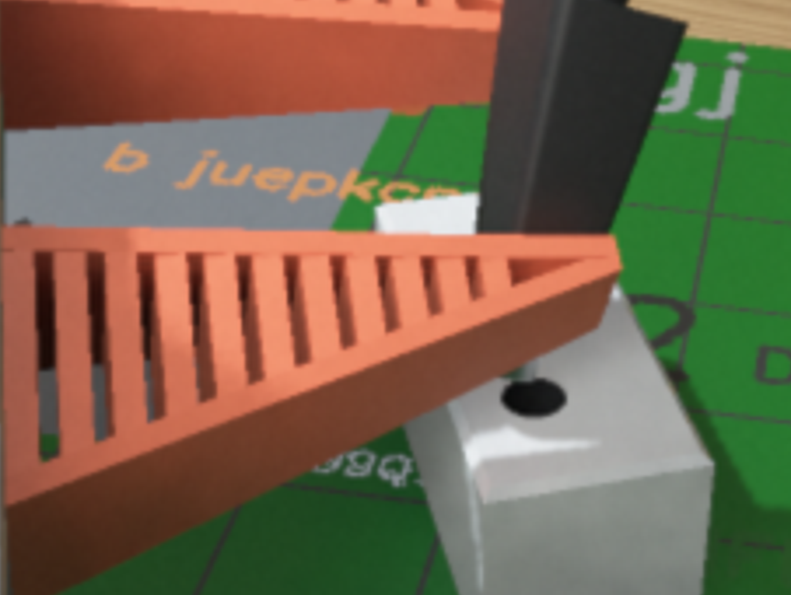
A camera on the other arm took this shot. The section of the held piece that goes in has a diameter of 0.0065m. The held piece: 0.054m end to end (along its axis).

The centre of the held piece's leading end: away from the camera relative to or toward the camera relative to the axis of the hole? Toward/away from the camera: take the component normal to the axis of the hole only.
Toward
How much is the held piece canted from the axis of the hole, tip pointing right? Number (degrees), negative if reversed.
-12
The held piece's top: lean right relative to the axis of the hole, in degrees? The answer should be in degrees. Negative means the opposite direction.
12
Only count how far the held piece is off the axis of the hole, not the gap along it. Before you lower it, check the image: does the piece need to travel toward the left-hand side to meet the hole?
No
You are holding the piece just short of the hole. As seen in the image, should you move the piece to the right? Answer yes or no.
Yes
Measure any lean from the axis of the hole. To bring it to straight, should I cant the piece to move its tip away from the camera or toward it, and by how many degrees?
Tip away from the camera, 25°
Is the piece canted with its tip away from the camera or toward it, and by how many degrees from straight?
Tip toward the camera, 25°
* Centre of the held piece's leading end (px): (503,372)
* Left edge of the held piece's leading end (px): (471,365)
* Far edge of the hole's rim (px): (534,377)
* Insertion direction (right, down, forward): [-0.08, 0.84, 0.53]
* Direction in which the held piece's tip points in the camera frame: [-0.25, 0.96, 0.10]
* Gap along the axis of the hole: 4.2 mm
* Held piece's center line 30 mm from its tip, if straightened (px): (509,109)
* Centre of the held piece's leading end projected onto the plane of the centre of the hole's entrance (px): (503,405)
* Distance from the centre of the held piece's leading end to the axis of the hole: 3.4 mm
